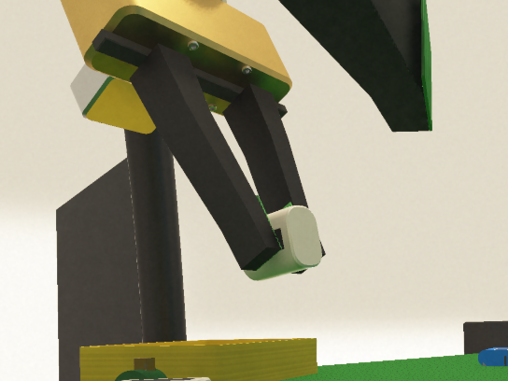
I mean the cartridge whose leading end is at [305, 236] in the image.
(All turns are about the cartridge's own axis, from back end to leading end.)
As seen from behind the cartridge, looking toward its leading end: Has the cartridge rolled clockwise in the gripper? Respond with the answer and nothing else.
yes
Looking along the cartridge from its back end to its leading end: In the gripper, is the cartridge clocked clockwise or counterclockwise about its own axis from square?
clockwise
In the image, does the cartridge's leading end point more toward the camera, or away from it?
toward
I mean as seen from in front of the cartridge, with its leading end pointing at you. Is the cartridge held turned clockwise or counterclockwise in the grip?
counterclockwise
